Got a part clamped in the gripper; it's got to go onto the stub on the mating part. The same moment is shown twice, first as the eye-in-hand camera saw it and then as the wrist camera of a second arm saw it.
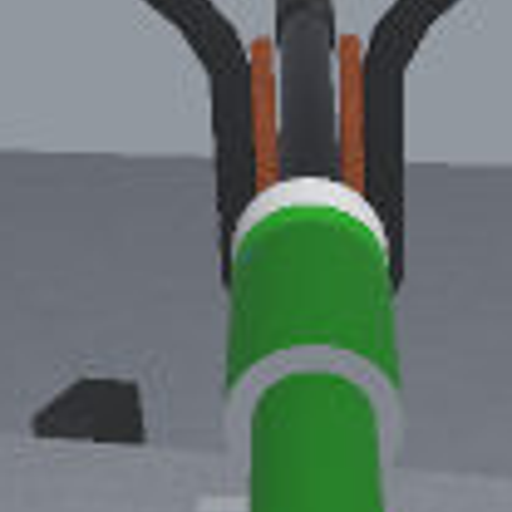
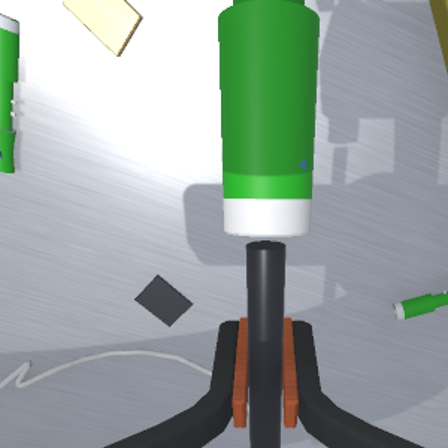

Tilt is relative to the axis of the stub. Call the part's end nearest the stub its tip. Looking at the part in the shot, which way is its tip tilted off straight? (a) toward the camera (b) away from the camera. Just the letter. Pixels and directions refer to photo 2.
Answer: a

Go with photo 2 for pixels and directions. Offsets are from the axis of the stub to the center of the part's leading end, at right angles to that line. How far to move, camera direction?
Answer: 1.7 mm away from the camera.

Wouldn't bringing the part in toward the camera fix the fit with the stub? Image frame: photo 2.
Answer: No

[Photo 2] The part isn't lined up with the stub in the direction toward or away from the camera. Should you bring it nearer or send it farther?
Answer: Farther
